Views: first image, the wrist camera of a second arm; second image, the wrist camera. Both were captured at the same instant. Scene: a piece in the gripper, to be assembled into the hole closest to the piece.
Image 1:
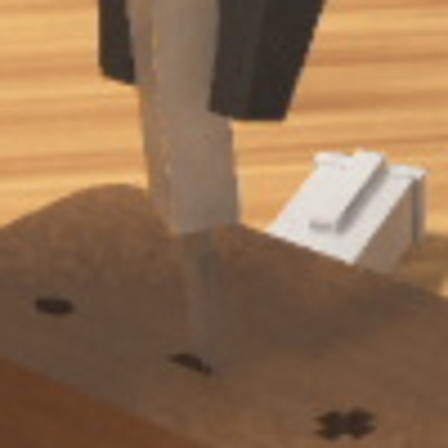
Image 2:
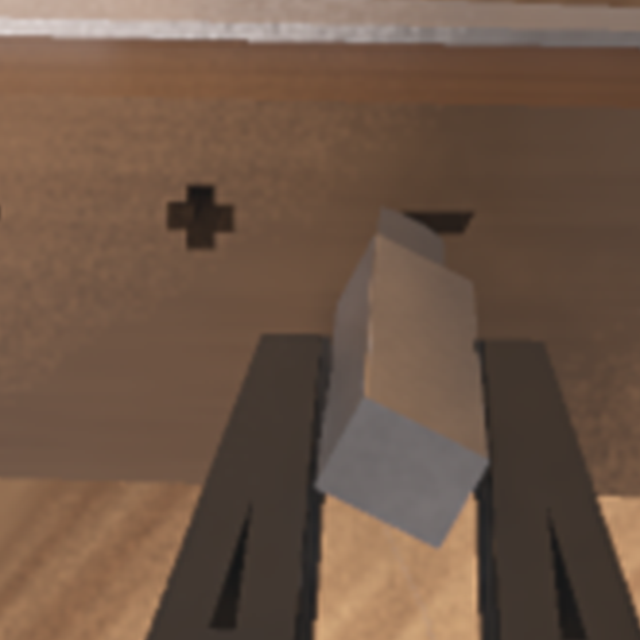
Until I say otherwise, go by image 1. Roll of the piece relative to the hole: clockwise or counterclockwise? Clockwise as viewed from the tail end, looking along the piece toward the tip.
clockwise

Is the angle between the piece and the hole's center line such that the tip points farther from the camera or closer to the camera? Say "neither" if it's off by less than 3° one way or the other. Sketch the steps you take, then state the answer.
Tip at (211, 369)
30 mm back along its center line: (176, 40)
If it were straight, that would be at (176, 40)
The difference has a component of 0.3 px closer to the camera
At about 4.59 px/mm, that's 0.3 / 4.59 = 0.1 mm
Its tail end leans asin(0.1 / 30) = 0° that way
=> neither
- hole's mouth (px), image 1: (193, 362)
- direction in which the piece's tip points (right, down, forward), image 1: [0.11, 0.91, 0.41]
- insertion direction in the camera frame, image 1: [0.11, 0.91, 0.41]
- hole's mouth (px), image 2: (437, 222)
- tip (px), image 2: (406, 222)
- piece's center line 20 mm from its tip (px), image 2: (404, 325)
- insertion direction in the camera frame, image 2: [0.05, -0.14, 0.99]
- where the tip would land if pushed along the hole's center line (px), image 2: (406, 221)
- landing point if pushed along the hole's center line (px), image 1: (211, 370)

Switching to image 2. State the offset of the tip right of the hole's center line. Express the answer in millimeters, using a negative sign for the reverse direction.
-2.4

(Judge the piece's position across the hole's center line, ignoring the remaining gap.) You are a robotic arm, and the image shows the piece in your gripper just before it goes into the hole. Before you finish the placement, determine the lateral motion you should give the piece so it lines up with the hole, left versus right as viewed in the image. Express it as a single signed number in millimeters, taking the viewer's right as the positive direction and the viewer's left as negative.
+2.4 mm

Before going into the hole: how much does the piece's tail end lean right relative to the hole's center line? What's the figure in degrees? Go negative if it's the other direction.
0
